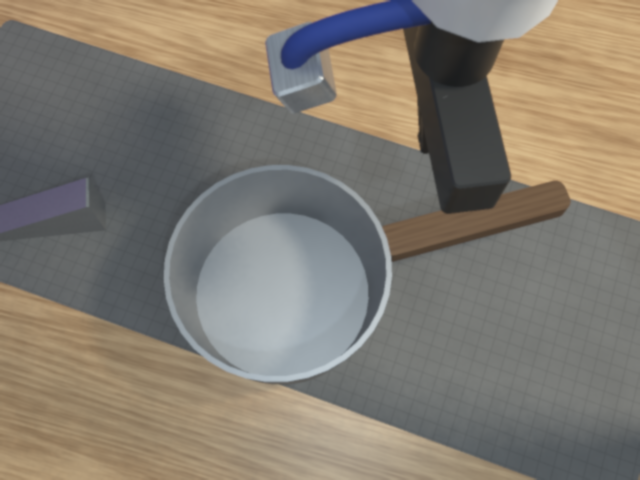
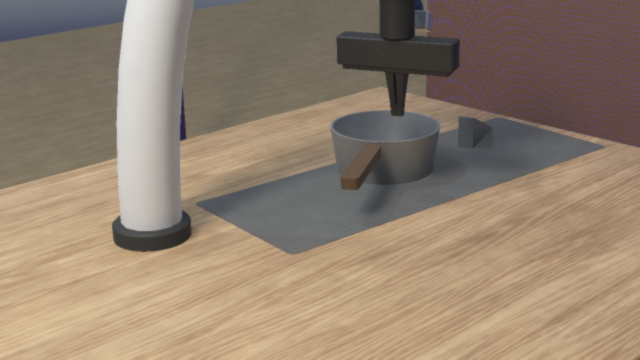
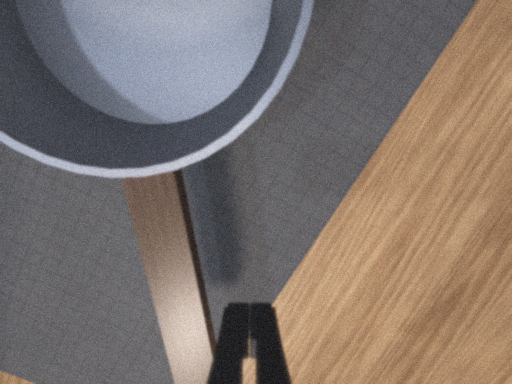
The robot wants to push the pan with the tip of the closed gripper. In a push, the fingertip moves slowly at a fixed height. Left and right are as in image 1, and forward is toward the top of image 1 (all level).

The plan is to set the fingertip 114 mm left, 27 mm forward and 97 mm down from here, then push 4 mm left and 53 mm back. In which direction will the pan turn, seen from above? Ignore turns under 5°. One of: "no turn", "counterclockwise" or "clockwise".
counterclockwise
